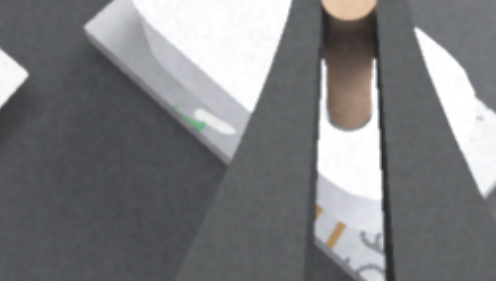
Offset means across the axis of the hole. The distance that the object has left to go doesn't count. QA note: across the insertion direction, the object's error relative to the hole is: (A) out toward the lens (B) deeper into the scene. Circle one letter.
A
